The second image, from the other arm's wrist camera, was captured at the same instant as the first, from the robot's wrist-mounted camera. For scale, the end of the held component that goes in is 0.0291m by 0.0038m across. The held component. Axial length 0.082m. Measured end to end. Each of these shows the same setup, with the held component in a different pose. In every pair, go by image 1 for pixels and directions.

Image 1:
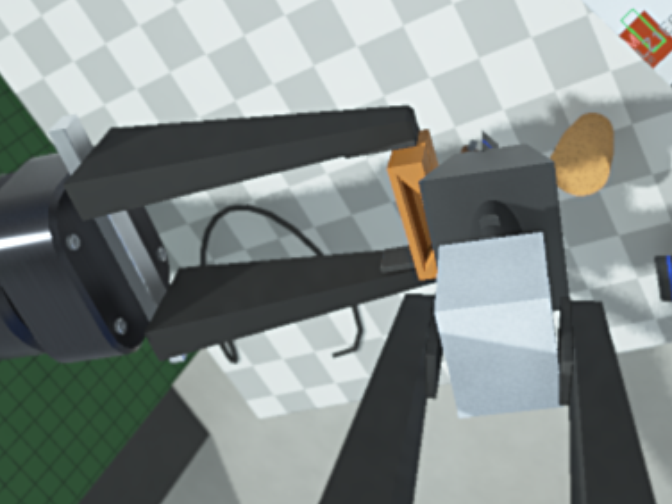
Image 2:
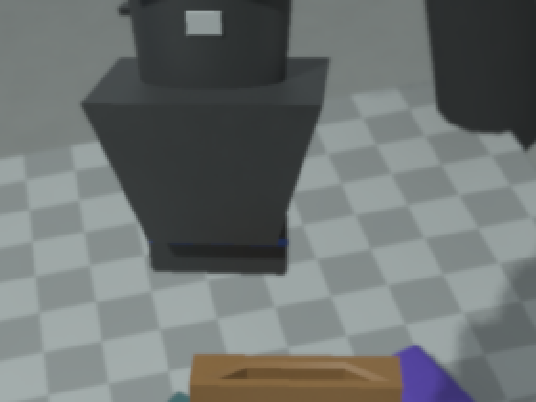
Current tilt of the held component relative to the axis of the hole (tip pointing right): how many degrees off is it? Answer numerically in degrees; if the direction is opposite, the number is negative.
-3
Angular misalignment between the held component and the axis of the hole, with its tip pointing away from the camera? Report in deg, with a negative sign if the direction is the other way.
1
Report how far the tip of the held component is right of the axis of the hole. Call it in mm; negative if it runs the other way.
19.7

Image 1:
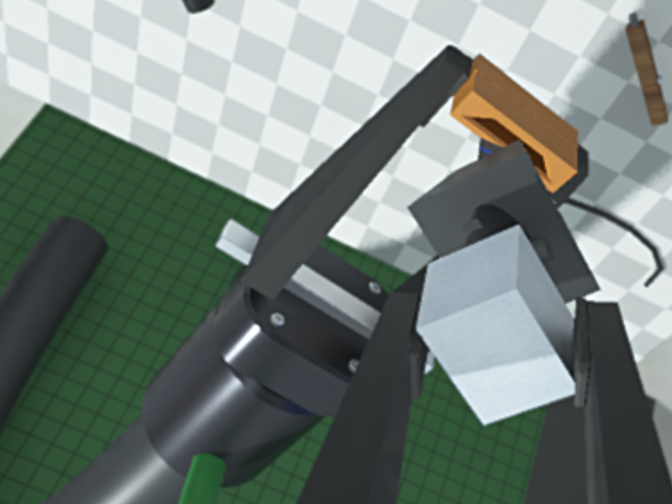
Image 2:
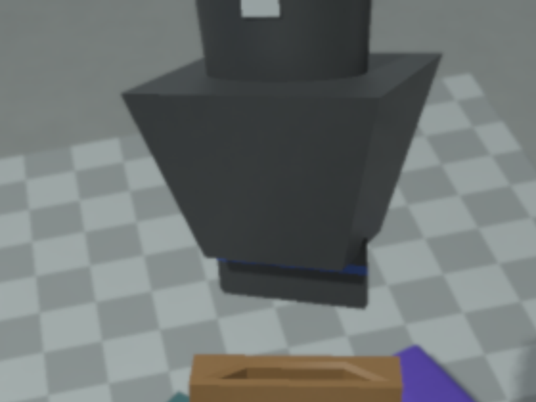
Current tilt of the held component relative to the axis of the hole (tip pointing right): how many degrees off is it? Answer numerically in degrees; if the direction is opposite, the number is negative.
-1
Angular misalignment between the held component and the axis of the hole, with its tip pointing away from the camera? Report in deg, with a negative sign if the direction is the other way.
8
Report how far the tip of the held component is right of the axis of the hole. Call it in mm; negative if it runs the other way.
0.0

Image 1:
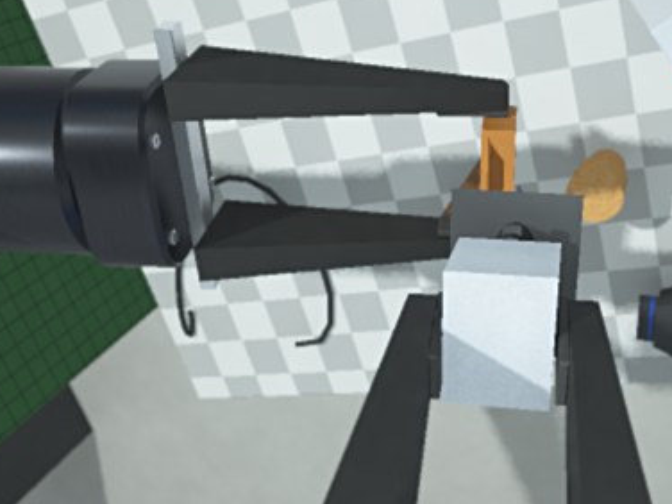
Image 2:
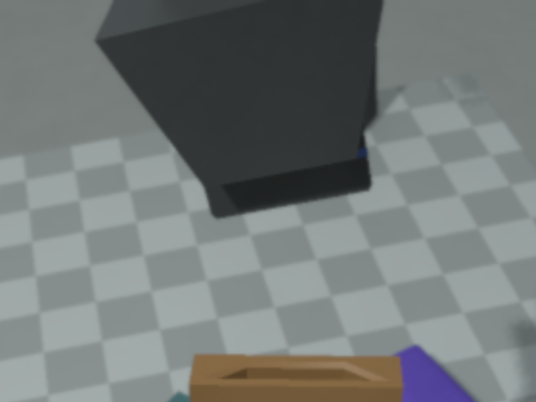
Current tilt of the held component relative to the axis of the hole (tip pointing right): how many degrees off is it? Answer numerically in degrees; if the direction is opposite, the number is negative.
4
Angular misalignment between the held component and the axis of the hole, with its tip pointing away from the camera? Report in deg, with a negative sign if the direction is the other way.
11
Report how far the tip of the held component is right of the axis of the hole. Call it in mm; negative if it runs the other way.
8.7

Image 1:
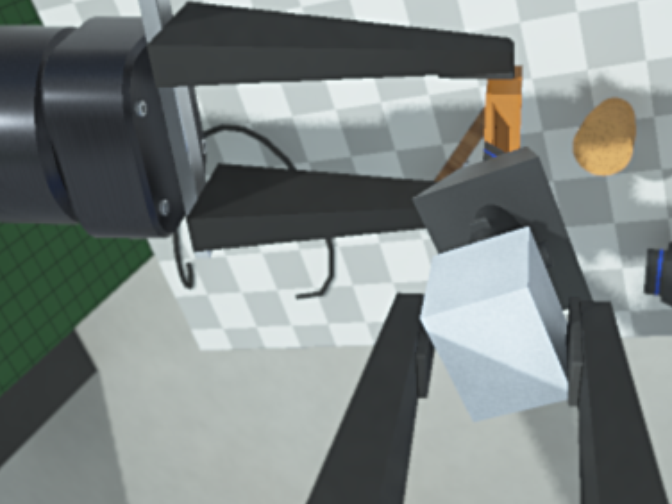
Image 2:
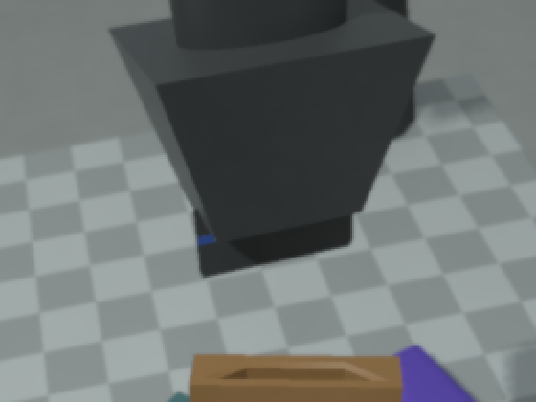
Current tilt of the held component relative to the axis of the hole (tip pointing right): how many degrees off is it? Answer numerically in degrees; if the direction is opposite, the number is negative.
0
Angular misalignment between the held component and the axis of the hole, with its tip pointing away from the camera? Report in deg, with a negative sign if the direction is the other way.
2
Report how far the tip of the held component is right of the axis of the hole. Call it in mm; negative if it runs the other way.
2.9

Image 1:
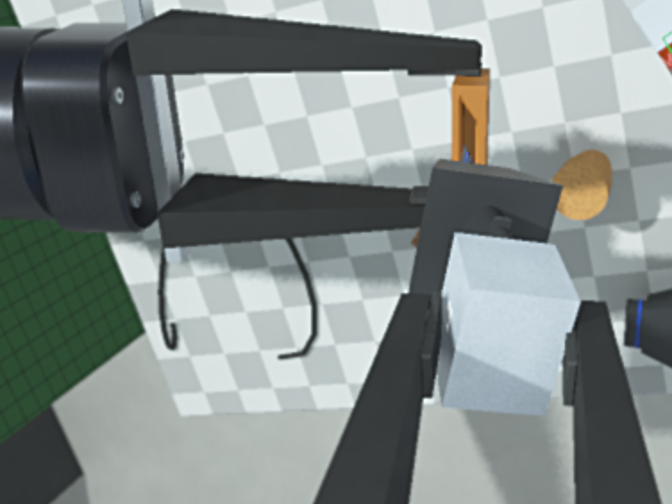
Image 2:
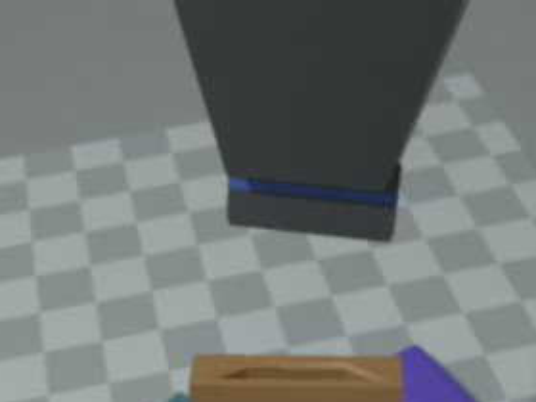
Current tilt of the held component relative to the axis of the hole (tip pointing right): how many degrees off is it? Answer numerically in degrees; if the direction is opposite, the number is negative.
-12
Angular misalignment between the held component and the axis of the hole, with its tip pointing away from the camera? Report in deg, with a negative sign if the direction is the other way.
-1

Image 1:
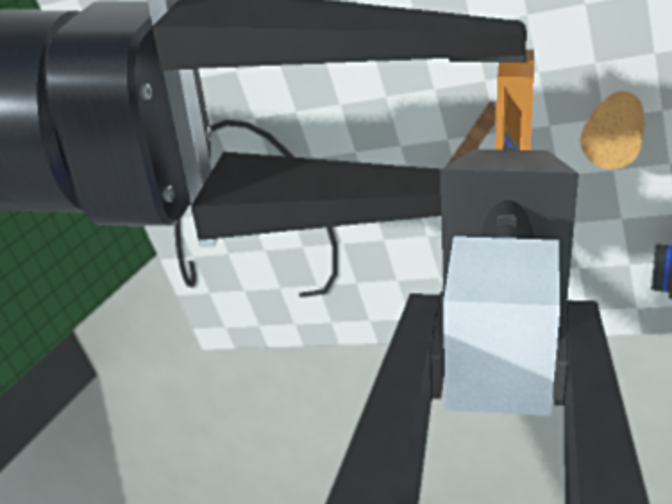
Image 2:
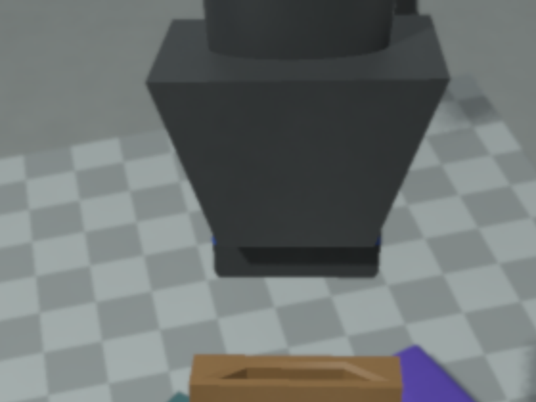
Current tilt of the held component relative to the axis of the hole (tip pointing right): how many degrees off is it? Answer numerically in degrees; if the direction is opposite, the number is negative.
0
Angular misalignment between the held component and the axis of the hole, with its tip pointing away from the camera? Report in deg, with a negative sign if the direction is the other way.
0
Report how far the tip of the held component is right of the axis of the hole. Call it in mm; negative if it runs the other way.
0.0
